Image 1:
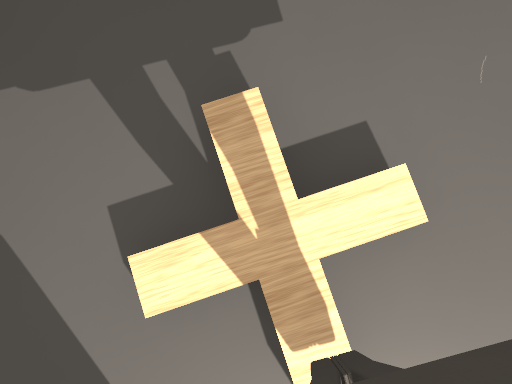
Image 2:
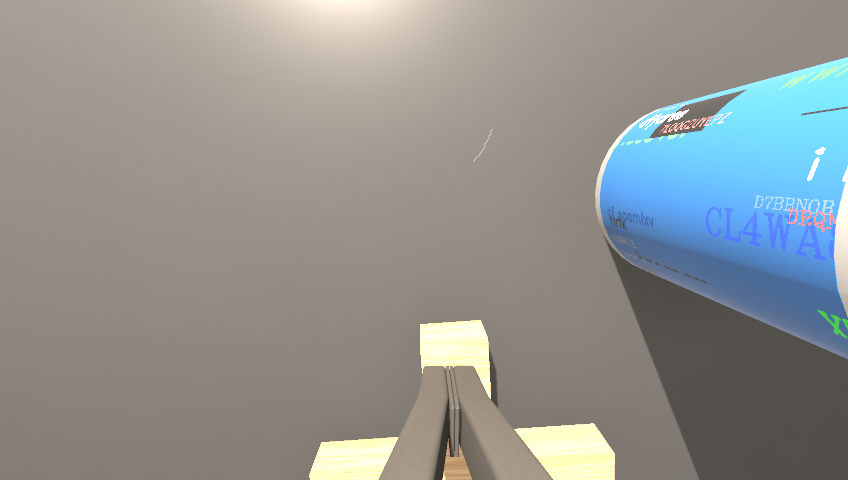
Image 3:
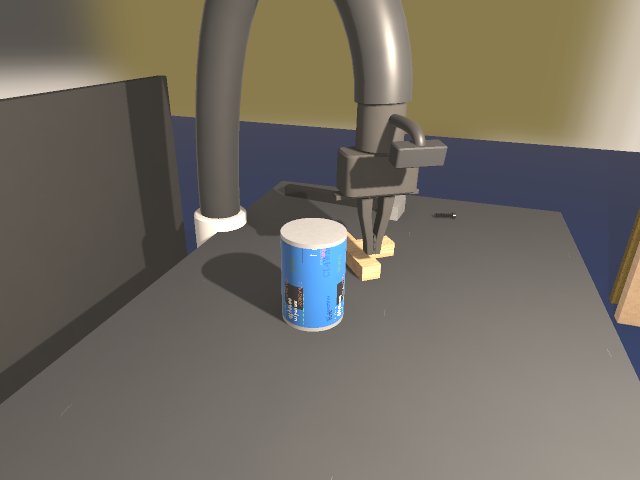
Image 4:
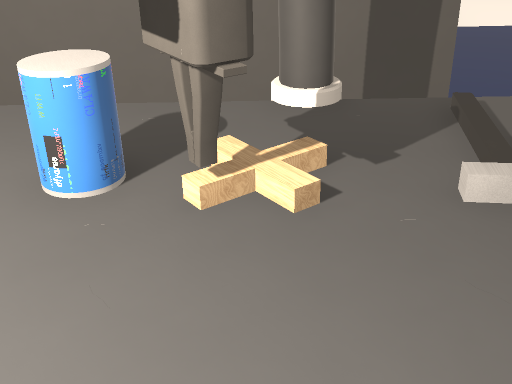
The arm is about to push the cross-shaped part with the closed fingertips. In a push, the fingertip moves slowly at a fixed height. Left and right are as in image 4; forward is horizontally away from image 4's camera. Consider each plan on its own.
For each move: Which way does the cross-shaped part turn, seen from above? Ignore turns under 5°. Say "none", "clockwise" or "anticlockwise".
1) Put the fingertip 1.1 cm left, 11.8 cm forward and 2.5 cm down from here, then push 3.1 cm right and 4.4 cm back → none
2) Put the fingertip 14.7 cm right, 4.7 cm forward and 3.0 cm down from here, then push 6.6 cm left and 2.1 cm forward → anticlockwise
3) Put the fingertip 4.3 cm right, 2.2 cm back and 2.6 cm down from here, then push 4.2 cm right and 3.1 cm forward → anticlockwise
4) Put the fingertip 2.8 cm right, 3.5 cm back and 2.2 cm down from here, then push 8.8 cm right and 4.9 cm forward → anticlockwise
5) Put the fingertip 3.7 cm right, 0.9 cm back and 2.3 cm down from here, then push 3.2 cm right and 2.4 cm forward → anticlockwise
